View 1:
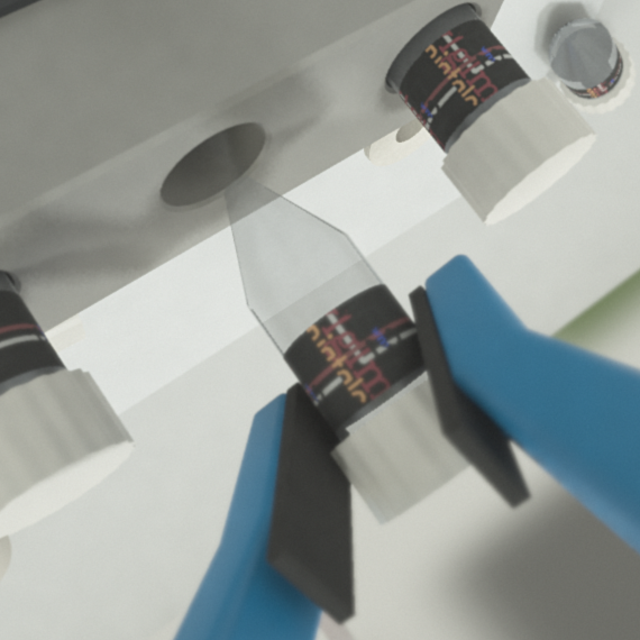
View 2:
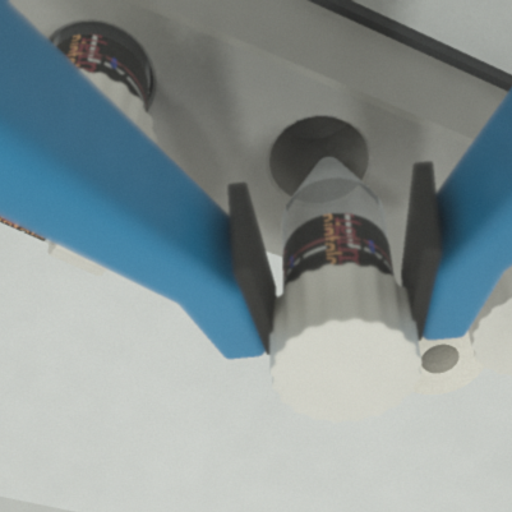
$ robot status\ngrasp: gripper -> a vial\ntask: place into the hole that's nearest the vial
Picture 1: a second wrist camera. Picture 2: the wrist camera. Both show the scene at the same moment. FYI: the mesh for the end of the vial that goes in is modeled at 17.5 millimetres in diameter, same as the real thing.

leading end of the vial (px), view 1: [237, 186]
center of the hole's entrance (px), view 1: [216, 169]
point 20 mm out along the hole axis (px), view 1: [292, 274]
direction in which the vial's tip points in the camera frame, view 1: [-0.58, -0.80, 0.17]
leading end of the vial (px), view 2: [328, 167]
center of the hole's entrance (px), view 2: [319, 163]
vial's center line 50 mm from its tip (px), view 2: [345, 371]
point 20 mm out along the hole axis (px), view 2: [324, 232]
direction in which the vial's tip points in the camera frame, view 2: [-0.01, -0.79, 0.61]
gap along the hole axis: 5 mm
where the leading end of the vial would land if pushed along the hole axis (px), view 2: [327, 150]
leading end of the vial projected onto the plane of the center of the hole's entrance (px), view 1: [216, 158]
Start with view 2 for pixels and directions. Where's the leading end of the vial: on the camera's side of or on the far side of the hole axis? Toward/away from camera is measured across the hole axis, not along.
camera's side
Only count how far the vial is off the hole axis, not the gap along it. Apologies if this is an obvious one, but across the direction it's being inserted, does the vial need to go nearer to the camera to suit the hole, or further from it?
further
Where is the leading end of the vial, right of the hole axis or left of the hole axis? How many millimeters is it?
right, 2 mm
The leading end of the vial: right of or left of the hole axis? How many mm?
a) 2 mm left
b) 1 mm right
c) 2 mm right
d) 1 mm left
c
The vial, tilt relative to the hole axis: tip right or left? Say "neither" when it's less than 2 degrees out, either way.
neither
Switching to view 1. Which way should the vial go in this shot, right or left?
It should go left.
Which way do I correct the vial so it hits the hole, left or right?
left
